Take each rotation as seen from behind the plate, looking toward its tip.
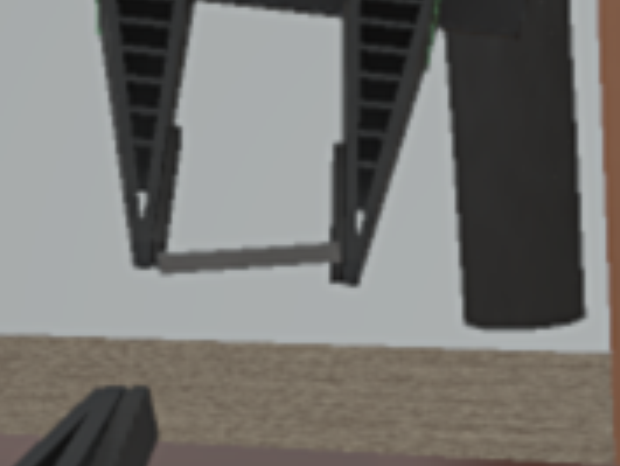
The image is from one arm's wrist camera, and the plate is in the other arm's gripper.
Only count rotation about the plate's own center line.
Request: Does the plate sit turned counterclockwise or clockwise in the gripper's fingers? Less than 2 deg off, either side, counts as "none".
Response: clockwise
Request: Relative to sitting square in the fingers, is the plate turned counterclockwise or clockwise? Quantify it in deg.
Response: 8.9 deg clockwise
